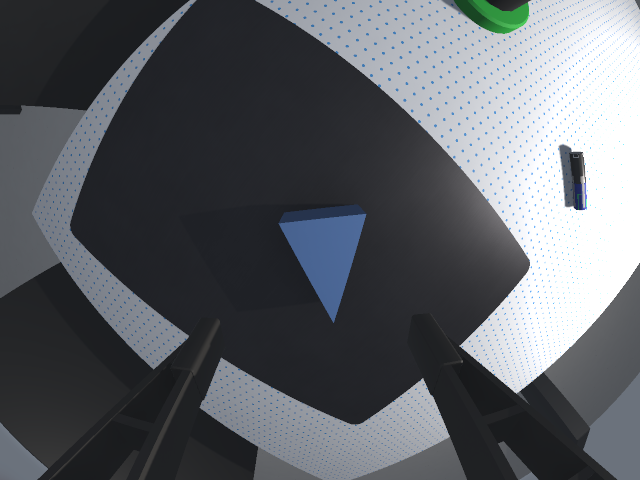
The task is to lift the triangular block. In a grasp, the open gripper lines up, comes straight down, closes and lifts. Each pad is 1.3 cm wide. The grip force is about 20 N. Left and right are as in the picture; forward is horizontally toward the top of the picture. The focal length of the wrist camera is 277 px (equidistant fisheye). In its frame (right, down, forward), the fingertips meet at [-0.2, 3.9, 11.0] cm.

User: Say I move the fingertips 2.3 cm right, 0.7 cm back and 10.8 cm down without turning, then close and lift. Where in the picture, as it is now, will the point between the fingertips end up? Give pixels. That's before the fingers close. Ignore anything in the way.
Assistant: [343, 257]

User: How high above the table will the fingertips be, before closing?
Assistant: 2.0 cm

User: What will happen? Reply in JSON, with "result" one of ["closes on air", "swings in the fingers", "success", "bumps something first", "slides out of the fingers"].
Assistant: {"result": "success"}

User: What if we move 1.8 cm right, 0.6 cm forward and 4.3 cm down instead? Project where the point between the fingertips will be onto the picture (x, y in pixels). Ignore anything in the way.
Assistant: [347, 278]

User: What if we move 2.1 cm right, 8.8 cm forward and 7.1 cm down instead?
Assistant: [349, 126]
